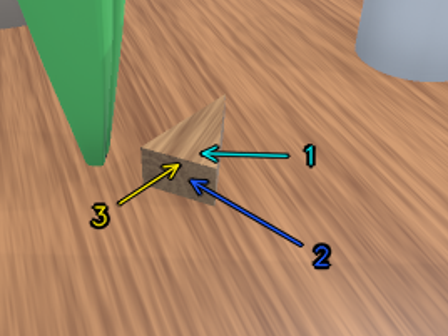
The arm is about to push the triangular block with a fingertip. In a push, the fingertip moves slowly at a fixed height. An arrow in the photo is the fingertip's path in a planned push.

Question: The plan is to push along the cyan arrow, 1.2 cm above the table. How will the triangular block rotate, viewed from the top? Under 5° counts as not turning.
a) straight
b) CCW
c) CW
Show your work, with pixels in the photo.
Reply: The push goes from (287, 155) to (202, 153).
In the photo, it goes mostly left.
The center of mass is at (195, 152).
The push's line passes through the center of mass.
Pushing left, through the center of mass, slides it with almost no turn.
Answer: a
